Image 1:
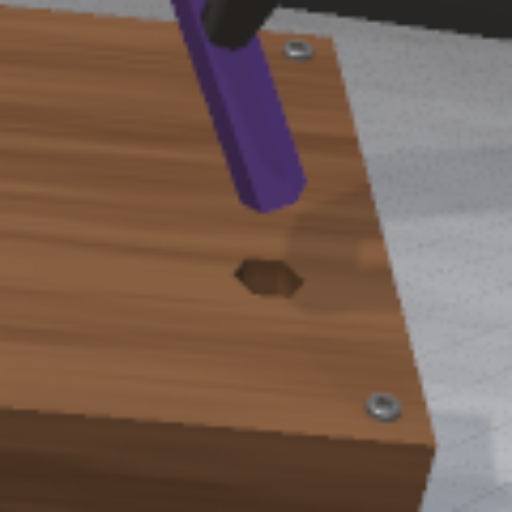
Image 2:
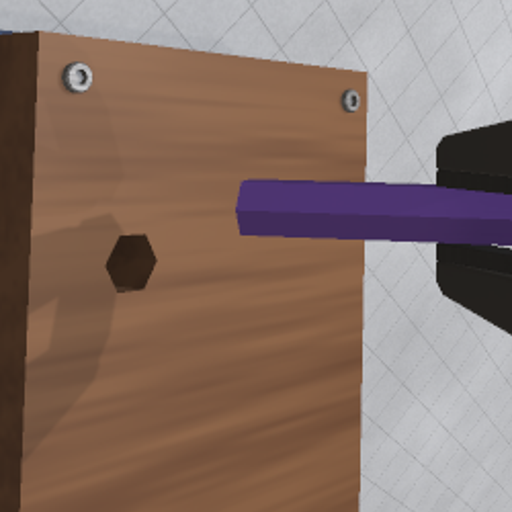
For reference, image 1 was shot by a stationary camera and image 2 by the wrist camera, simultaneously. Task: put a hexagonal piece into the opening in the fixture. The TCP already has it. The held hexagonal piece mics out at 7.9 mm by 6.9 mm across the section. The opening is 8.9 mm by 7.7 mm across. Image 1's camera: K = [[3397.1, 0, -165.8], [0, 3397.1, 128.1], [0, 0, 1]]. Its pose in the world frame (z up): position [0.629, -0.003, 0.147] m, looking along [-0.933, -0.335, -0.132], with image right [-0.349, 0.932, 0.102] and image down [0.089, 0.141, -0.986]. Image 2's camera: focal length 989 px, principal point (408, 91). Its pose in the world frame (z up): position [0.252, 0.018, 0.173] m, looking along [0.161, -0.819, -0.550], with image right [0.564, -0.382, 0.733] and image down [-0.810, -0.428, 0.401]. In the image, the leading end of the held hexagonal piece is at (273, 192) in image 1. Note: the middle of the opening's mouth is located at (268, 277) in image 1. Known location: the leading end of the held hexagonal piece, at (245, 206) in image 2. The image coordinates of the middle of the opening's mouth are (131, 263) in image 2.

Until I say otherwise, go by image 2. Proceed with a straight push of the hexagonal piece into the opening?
No. Tilt the hexagonal piece's rear end 3 degrees down in the image and 26 degrees toward the camera, pivoting on its tip. Turn it 4 degrees clockwise, as seen from its rear end. Shift the hexagonal piece 0.87 cm down in the image and 0.27 cm toward the camera. Then slide it straight in.
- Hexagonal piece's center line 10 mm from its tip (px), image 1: (250, 123)
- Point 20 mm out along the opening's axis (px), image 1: (300, 138)
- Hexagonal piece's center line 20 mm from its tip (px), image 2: (397, 211)
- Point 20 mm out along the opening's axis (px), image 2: (236, 275)
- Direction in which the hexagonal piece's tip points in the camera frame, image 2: [-0.99, -0.01, 0.16]
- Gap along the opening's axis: 1.75 cm
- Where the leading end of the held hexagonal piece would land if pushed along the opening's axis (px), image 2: (155, 201)
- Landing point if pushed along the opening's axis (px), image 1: (246, 316)
